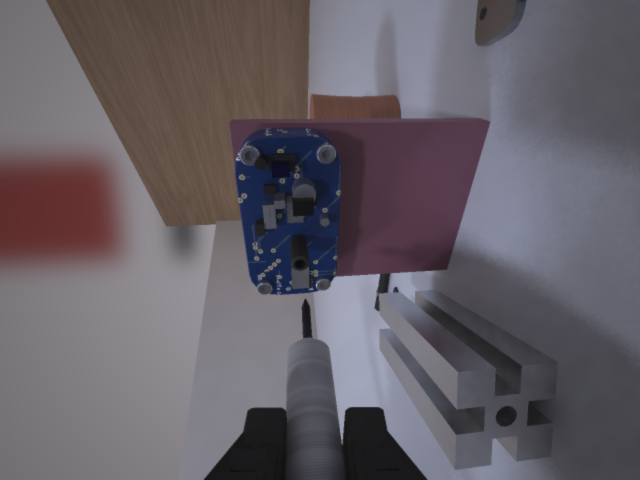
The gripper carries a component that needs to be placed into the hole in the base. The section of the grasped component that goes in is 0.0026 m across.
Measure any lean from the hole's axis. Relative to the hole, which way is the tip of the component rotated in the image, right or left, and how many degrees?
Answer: Right, 2 degrees
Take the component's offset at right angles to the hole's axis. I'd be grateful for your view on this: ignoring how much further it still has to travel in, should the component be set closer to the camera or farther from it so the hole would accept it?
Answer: closer
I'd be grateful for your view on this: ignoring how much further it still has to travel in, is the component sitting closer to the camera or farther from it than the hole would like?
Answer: farther
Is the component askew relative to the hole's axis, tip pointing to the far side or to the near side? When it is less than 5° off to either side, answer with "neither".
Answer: neither
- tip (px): (305, 298)
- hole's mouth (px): (300, 264)
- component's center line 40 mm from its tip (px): (312, 428)
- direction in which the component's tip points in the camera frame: [-0.09, -0.52, 0.85]
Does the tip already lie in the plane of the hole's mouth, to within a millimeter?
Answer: no
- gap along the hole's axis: 7.9 mm
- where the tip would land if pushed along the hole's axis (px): (303, 283)
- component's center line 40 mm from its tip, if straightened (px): (318, 428)
